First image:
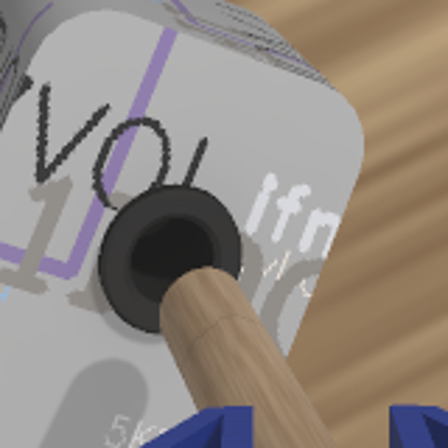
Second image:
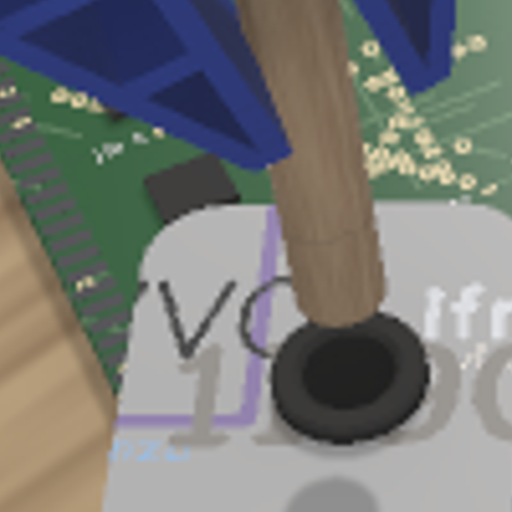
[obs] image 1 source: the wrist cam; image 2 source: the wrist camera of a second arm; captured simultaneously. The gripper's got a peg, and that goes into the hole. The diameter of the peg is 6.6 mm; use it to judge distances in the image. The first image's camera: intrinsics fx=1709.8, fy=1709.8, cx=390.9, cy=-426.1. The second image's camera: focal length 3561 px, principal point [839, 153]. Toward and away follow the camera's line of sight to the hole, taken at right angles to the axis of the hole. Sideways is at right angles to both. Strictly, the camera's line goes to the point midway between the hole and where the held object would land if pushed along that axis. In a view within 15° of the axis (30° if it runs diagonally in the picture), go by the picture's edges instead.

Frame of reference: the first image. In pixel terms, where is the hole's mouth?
[173, 263]

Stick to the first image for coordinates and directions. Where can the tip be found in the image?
[201, 310]

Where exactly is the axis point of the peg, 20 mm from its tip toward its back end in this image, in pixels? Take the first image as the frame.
[265, 431]

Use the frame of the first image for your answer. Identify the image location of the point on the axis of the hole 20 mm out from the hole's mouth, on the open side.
[225, 367]

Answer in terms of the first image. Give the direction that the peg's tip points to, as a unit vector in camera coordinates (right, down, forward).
[-0.32, 0.01, 0.95]

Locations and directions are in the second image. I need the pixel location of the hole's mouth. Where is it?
[348, 367]

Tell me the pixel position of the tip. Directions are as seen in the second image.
[340, 293]

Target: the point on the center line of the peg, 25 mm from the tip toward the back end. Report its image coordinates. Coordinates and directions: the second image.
[298, 59]

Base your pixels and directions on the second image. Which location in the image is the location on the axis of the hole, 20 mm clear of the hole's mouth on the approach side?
[312, 192]

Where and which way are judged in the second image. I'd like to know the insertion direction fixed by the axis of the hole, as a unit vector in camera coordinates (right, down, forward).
[0.02, 0.65, 0.76]

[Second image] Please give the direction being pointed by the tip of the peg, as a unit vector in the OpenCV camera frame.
[0.01, 0.65, 0.76]

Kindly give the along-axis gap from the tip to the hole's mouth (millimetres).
8.9 mm

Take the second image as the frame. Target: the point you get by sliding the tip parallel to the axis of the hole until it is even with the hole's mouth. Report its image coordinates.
[356, 368]

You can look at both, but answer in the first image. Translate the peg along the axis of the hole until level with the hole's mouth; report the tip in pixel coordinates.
[179, 267]

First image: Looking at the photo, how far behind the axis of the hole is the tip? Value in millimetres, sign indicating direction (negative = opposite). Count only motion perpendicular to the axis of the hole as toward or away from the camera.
0.5
